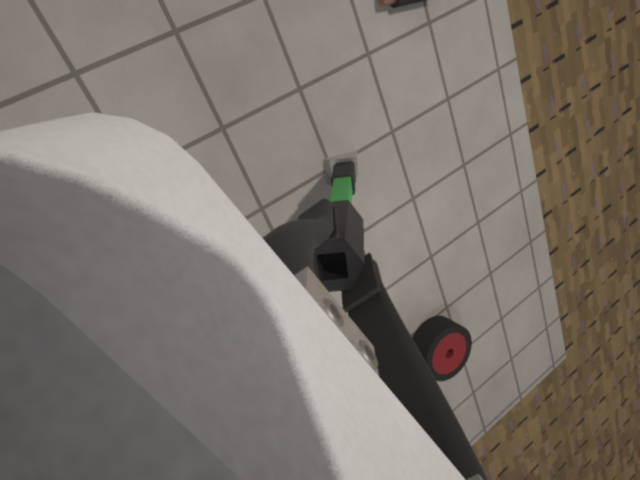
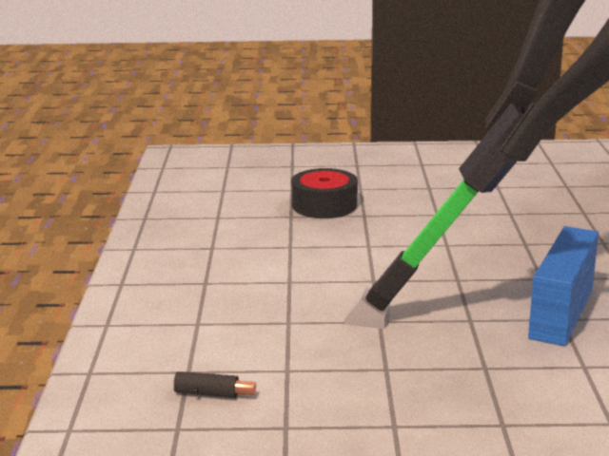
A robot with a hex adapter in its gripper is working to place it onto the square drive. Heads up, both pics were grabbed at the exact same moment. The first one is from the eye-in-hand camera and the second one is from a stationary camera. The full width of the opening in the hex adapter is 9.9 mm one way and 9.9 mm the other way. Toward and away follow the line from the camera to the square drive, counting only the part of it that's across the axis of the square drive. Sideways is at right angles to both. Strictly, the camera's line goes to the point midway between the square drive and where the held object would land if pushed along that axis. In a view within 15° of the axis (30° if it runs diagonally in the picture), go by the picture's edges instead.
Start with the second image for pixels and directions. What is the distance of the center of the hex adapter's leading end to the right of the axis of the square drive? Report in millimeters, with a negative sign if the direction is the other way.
0

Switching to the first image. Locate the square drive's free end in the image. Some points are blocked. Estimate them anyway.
(338, 219)

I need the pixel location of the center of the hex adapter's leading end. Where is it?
(338, 221)

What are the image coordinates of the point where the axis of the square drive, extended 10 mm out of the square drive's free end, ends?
(337, 227)

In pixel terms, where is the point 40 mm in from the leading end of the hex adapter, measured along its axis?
(333, 259)

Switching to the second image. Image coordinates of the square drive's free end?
(471, 184)

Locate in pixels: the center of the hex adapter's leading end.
(474, 180)

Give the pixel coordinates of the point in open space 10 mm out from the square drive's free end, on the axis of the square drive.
(483, 170)

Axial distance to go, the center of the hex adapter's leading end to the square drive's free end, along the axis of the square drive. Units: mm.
3 mm

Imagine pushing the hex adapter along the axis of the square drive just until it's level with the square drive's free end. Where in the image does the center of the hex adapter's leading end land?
(471, 184)

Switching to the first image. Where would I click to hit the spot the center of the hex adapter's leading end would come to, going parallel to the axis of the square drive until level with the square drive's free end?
(338, 219)
